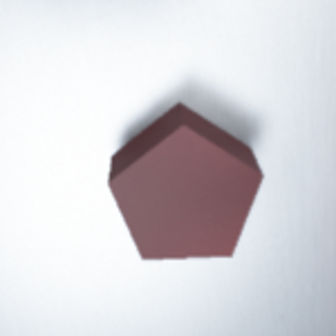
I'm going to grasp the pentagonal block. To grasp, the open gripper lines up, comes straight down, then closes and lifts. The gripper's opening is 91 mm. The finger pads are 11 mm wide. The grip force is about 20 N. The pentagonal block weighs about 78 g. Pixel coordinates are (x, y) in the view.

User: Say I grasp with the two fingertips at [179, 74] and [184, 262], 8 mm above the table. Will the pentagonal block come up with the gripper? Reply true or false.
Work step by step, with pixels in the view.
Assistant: Way in: clear.
The fingers overlap it by 24 mm from their tips.
Width at the pads: 60 mm
Once gripped, the pads press on it head-on.
Weight: about 78 g
Center of mass: [183, 187], 2 mm horizontally from the middle of where it's gripped
The pads can hold that.
Answer: true
